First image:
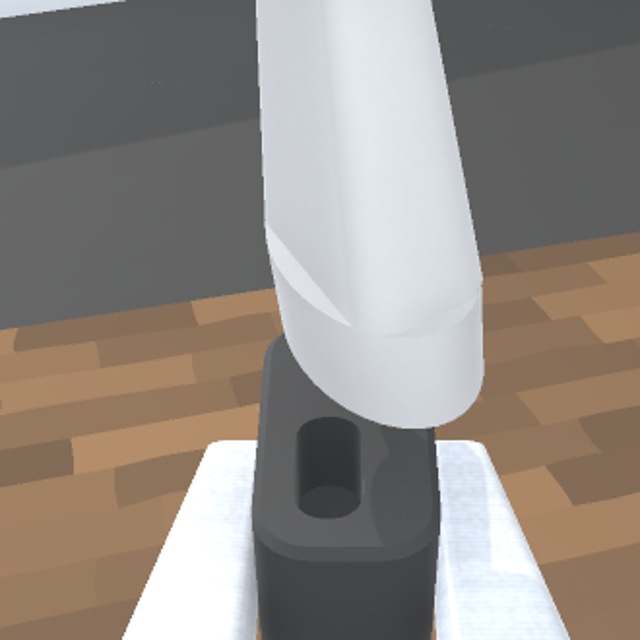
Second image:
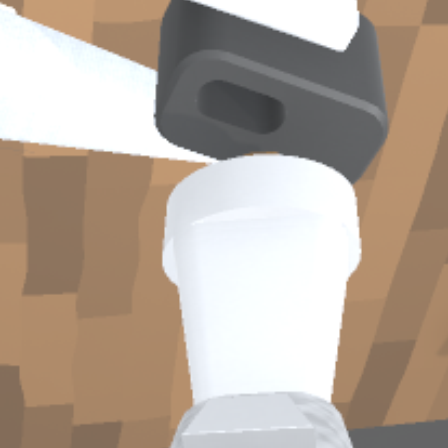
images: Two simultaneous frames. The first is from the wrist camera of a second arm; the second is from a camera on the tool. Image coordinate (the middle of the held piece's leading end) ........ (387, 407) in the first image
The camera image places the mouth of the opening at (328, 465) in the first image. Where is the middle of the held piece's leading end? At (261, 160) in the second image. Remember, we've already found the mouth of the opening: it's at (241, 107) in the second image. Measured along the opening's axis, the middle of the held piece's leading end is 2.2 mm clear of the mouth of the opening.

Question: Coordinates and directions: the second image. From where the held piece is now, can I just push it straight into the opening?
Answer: No. Tilt the held piece's back end 6 deg to the far side, pivoting on its tip. Roll it 29 deg clockwise, as seen from its back end. Move the held piece 3 mm left and 8 mm to the near side. Then push it straight in.
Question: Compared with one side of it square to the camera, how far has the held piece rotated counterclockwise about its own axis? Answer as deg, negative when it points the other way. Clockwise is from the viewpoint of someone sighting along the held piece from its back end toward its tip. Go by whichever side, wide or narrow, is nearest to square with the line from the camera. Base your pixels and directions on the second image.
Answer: 5
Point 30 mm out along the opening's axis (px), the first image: (325, 217)
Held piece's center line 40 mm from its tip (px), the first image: (348, 67)
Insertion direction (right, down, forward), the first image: [0.00, 0.80, 0.61]
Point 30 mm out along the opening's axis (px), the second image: (241, 263)
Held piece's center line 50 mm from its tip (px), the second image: (261, 418)
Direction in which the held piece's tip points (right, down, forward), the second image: [-0.01, -0.63, 0.77]
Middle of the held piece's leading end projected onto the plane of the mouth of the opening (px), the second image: (261, 149)
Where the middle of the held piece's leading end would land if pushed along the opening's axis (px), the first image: (386, 422)
